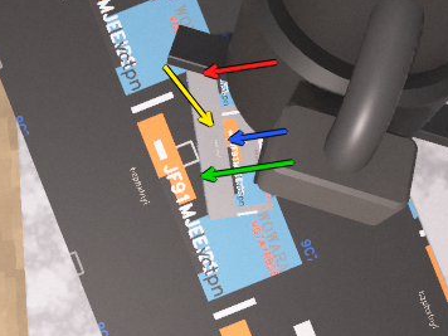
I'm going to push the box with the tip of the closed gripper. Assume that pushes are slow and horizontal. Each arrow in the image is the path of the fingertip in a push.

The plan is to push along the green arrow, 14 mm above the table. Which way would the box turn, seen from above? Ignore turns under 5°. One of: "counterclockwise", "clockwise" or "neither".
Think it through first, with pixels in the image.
The push goes from (291, 162) to (203, 176).
In the image, it goes mostly left.
The center of mass is at (227, 139).
The push's line passes below the center of mass.
Pushing left, below the center of mass, turns it clockwise.
Answer: clockwise
